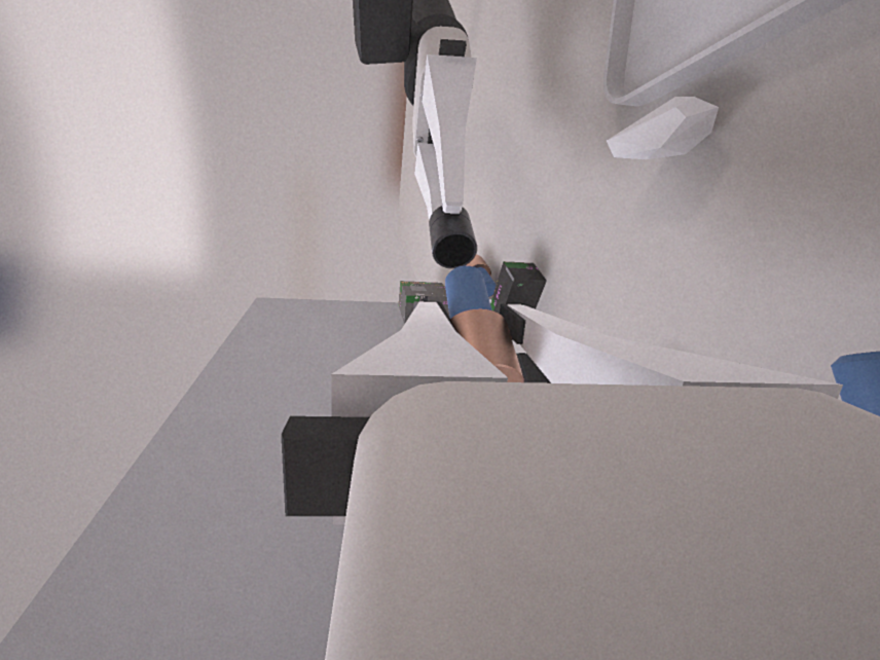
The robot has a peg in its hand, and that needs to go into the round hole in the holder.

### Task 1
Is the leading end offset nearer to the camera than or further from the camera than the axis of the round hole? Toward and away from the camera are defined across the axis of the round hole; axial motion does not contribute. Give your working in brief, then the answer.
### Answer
Leading end at [463, 278], round hole at [454, 251]
Gap along the axis ≈ 28.6 mm
Pushed straight in, it lands at [456, 243]
Its miss has a component of 7.3 px nearer to the camera
Scale that way ≈ 1.55 px/mm
Offset = 7.3 / 1.55 = 4.7 mm
=> nearer
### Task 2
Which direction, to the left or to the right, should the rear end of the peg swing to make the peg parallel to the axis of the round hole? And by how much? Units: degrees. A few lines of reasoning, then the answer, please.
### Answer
Leading end at [463, 278]
30 mm back along its center line: [472, 325]
If it were straight, that would be at [472, 325]
The difference has a component of 0.0 px to the right
At about 2.49 px/mm, that's 0.0 / 2.49 = 0.0 mm
Its rear end leans asin(0.0 / 30) = 0° that way
=> 0 degrees
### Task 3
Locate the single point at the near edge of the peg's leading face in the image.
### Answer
[461, 266]
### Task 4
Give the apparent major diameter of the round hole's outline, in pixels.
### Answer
40 px
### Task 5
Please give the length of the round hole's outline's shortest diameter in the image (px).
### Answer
32 px
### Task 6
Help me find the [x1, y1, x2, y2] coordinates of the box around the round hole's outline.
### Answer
[434, 234, 474, 267]
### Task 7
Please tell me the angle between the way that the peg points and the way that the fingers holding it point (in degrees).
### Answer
29 degrees
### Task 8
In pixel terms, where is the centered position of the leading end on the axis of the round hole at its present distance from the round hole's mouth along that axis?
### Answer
[461, 286]
